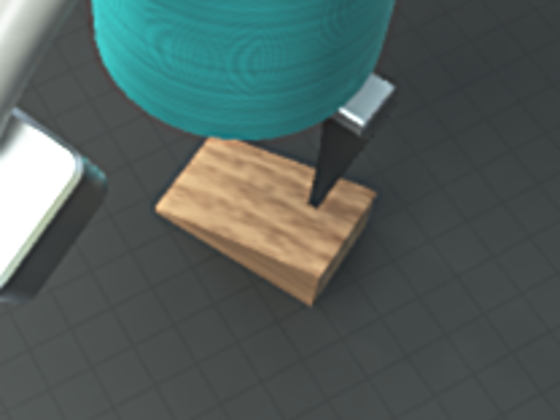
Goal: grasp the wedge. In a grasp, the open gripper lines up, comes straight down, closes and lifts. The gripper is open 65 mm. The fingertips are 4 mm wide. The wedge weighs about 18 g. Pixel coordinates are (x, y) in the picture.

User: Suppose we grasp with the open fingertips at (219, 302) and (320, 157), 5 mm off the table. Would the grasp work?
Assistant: Yes.
